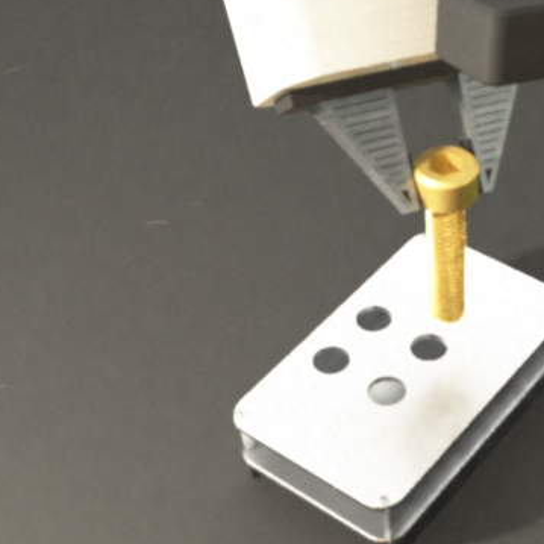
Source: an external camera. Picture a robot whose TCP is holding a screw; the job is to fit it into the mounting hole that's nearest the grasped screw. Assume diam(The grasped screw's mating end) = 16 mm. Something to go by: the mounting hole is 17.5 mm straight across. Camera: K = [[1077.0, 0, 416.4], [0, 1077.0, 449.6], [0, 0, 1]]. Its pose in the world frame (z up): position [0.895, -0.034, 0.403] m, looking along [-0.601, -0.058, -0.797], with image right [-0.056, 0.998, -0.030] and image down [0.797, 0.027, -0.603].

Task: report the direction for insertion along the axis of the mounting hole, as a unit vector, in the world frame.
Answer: [0.00, 0.00, -1.00]
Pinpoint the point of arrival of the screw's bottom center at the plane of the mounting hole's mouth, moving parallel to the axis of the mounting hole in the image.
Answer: (447, 346)
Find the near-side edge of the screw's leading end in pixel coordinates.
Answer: (447, 324)
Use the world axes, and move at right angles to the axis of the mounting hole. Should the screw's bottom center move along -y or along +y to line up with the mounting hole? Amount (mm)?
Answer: -y, 8.4 mm
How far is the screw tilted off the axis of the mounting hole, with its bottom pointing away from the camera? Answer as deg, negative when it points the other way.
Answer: 0
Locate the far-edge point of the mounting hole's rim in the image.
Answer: (428, 332)
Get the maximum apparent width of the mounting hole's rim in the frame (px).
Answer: 39 px
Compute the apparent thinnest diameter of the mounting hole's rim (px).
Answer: 29 px
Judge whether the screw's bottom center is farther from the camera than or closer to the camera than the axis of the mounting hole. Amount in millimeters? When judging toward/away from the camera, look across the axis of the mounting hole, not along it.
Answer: farther, 0.3 mm
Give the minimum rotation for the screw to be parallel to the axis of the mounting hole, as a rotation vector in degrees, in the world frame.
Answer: [0, 0, 0]
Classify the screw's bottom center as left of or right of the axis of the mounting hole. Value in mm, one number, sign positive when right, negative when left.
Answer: 8.4
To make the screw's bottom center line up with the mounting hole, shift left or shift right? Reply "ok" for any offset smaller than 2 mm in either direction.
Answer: left
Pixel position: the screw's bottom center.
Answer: (447, 312)
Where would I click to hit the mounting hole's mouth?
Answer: (428, 347)
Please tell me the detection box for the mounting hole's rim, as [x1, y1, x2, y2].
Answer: [409, 332, 448, 361]
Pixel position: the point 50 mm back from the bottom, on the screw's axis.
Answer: (446, 223)
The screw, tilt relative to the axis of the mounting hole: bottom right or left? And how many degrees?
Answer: 0 degrees
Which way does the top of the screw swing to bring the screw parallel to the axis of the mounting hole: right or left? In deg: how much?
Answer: 0 degrees
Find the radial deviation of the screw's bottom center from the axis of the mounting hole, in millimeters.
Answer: 8.4 mm
